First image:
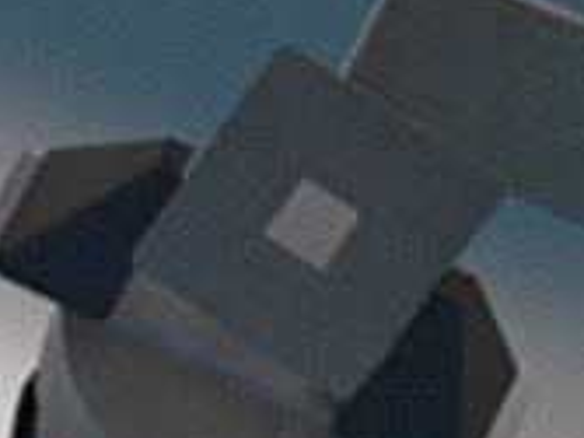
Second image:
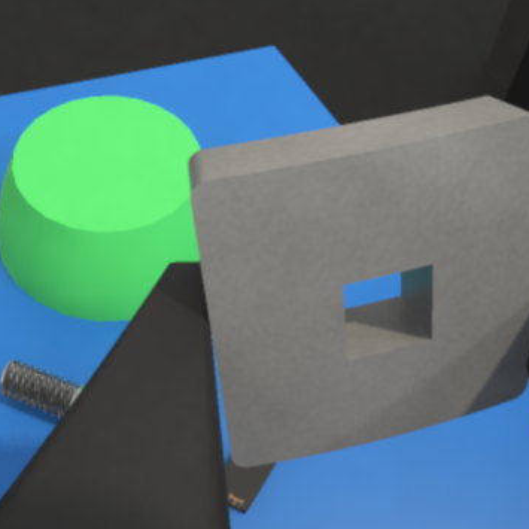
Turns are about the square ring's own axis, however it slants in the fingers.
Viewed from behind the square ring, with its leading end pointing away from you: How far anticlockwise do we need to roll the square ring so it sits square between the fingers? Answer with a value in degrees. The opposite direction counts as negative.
-8
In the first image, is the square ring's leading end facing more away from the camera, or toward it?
Toward
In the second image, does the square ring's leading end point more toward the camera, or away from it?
Away
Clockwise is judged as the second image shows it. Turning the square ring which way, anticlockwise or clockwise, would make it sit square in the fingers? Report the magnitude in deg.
Clockwise, 8°
